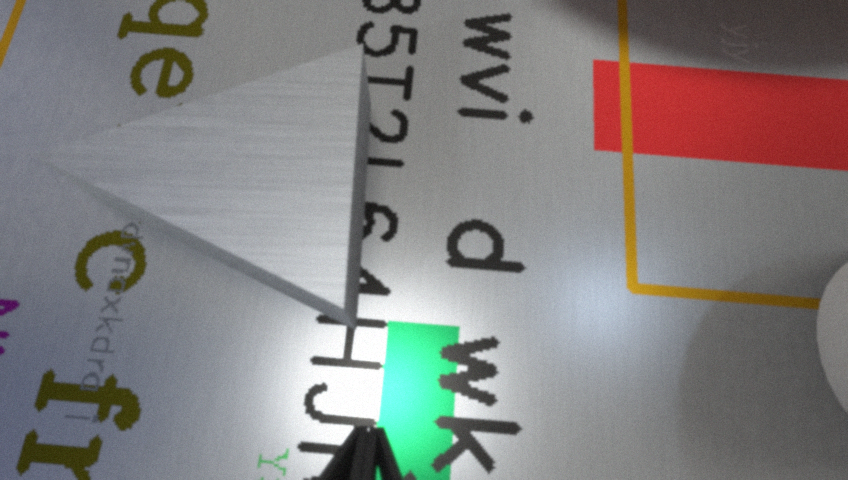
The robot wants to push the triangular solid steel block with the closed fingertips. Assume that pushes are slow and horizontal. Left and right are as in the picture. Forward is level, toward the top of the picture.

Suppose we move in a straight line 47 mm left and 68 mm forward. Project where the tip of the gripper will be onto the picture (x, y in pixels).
[197, 170]

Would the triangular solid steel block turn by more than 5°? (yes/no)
yes

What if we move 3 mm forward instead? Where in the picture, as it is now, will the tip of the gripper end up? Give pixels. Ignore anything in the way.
[368, 430]
